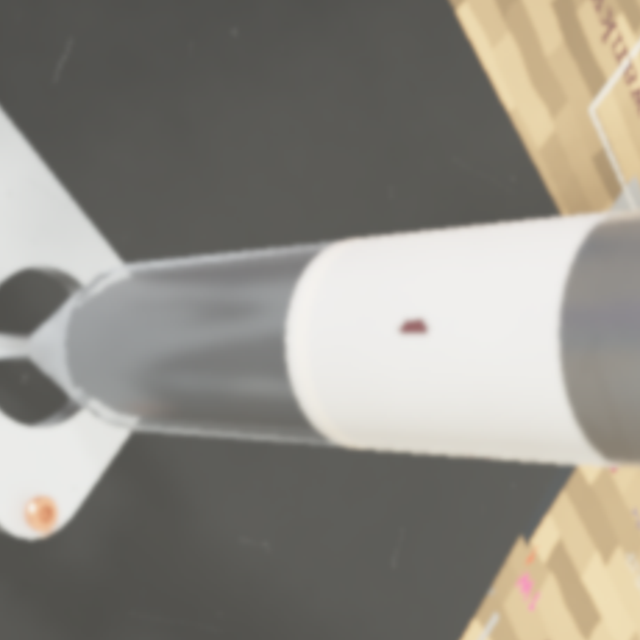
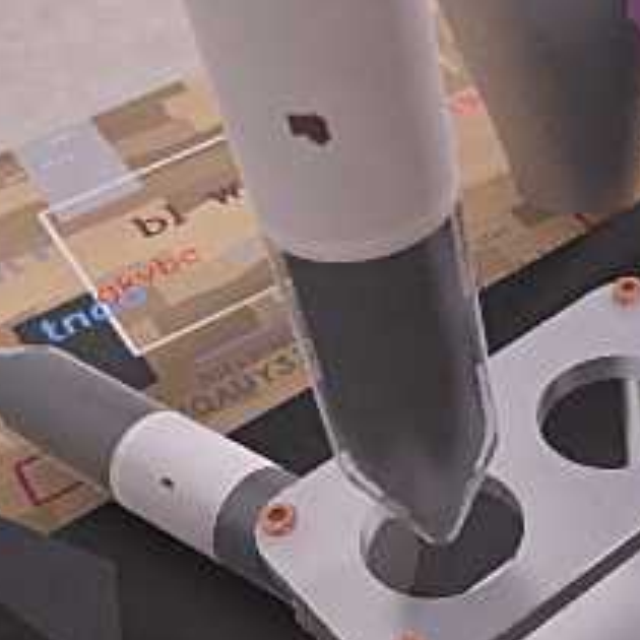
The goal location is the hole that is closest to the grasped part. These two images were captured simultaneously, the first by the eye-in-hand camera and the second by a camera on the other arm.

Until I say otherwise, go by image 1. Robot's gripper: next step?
It's lined up and straight, so push it straight in.
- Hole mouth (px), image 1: (42, 347)
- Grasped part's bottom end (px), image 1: (43, 348)
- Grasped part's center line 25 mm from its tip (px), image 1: (151, 346)
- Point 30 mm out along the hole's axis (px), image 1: (175, 349)
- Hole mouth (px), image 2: (441, 530)
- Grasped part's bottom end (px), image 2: (440, 529)
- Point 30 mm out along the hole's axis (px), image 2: (402, 389)
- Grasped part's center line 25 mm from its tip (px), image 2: (411, 414)
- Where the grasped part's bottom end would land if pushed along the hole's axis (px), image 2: (440, 530)
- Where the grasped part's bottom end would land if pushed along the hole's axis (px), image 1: (43, 348)
